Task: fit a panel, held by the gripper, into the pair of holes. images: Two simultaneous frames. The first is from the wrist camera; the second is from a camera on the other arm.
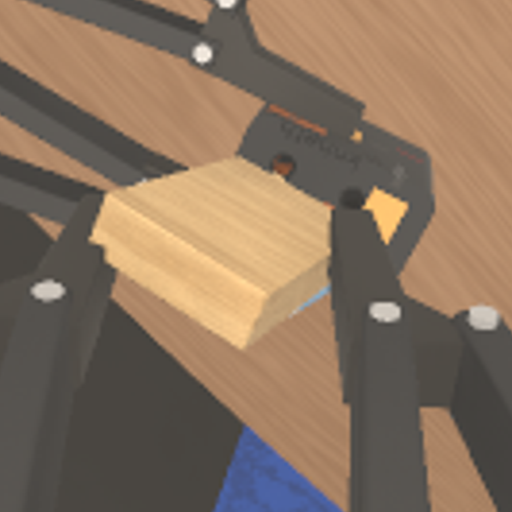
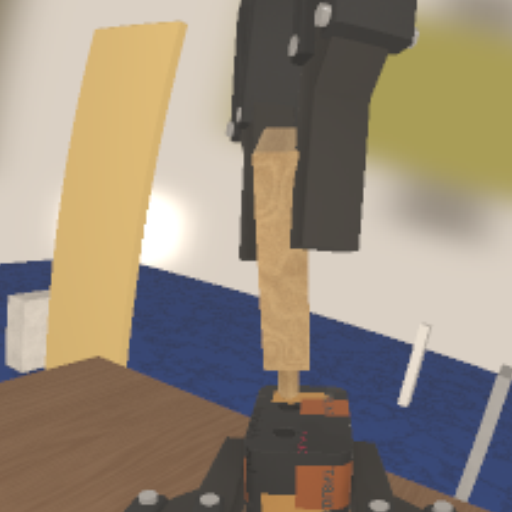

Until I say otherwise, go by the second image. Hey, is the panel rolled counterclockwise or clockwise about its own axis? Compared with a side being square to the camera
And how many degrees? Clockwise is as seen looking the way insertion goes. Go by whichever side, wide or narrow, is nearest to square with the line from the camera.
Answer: clockwise, 2°

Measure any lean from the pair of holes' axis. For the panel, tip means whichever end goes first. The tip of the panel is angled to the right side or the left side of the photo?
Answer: It is angled to the right side.

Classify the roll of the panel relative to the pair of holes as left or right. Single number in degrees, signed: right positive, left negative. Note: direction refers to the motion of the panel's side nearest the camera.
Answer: 2

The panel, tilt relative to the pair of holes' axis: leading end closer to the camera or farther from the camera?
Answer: farther

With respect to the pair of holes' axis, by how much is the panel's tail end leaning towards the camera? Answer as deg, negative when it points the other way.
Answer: 16

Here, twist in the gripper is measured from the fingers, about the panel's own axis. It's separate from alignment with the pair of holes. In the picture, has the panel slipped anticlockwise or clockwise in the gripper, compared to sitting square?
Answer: clockwise

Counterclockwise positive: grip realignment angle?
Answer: +21°
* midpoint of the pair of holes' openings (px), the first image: (317, 183)
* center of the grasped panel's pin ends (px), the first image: (310, 204)
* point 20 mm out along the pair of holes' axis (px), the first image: (308, 211)
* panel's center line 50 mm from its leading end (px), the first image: (213, 251)
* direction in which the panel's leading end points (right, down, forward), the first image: [0.40, -0.12, 0.91]
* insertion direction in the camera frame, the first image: [0.17, -0.28, 0.95]
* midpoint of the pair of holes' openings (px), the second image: (287, 418)
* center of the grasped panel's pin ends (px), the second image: (289, 373)
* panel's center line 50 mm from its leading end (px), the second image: (284, 200)
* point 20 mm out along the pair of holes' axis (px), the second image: (288, 352)
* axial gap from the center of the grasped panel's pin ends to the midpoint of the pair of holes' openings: 13.8 mm
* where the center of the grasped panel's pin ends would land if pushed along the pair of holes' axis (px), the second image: (288, 418)
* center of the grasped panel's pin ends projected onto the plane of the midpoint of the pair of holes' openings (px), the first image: (316, 185)

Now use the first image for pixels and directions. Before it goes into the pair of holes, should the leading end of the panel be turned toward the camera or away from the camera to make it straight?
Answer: toward

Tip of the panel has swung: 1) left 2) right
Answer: 2

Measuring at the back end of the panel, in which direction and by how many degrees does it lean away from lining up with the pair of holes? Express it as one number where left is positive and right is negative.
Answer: +16°
